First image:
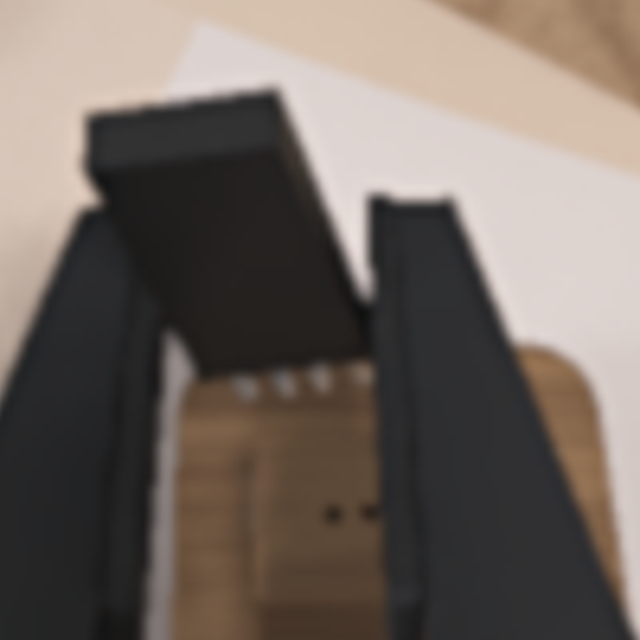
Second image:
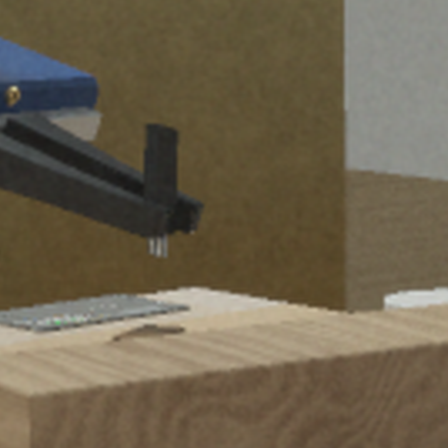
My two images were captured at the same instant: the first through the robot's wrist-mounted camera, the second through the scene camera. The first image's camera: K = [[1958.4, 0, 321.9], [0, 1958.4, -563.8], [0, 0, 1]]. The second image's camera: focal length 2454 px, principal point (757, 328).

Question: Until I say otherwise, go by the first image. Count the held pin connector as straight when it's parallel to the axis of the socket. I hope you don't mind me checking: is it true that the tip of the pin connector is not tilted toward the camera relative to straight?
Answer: Yes
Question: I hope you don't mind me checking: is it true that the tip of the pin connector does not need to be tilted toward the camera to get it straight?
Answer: No
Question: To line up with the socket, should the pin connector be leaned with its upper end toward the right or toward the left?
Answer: Its upper end should be leaned toward the right.
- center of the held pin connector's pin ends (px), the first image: (304, 384)
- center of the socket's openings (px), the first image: (387, 511)
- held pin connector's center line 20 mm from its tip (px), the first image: (234, 239)
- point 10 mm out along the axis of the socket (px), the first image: (394, 443)
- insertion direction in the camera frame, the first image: [-0.03, 0.80, 0.60]
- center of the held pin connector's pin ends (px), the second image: (158, 255)
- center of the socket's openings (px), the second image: (148, 331)
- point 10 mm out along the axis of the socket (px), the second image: (148, 292)
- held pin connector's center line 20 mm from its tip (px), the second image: (160, 177)
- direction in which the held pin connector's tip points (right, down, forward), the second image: [-0.01, 1.00, -0.06]
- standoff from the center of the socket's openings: 18.4 mm
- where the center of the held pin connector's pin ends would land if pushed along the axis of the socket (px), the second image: (159, 327)
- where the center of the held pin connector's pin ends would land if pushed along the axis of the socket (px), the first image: (299, 516)
